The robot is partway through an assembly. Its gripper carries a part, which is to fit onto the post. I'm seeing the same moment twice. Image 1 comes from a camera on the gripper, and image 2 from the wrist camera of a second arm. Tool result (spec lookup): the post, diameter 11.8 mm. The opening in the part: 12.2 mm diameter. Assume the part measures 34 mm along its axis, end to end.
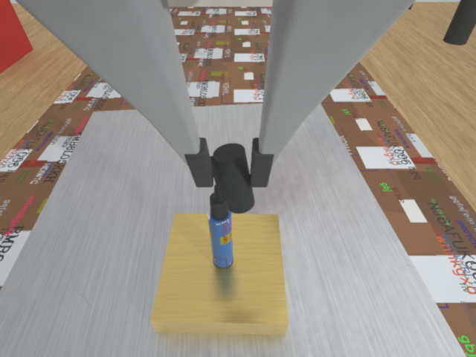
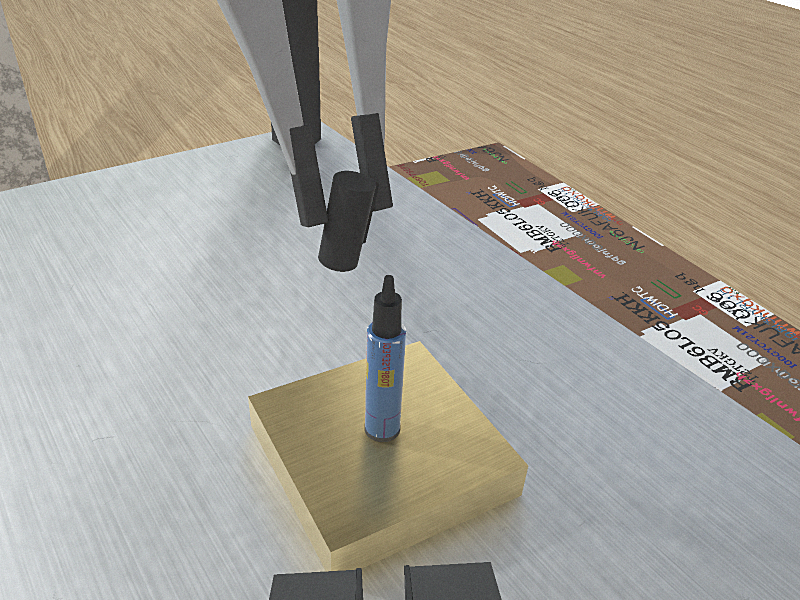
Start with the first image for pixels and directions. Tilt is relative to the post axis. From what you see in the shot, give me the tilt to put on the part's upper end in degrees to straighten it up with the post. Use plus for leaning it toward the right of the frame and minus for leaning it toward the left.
9°
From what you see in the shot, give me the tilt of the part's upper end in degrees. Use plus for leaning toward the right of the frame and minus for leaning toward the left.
-9°
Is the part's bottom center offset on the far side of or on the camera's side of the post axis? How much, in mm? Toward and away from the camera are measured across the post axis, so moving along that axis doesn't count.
Camera's side, 16.2 mm
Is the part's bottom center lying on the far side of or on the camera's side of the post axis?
Camera's side
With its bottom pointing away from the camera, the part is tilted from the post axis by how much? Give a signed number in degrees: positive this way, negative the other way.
-5
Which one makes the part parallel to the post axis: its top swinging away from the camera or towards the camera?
Towards
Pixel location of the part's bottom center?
(240, 203)
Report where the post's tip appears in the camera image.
(217, 186)
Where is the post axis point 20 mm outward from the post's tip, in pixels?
(215, 160)
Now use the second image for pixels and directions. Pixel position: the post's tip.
(389, 277)
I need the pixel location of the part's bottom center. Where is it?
(337, 260)
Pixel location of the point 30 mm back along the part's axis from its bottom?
(352, 191)
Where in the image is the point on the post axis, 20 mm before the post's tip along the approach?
(391, 231)
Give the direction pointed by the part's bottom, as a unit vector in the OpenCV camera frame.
[-0.22, 0.79, 0.57]
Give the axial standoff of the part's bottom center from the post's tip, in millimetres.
2.4 mm
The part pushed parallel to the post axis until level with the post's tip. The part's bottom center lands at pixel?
(338, 265)
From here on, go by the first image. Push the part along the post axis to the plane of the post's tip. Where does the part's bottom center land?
(240, 206)
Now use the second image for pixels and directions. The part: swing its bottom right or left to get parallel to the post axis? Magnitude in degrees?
Right, 10°
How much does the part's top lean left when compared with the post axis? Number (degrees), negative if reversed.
-10
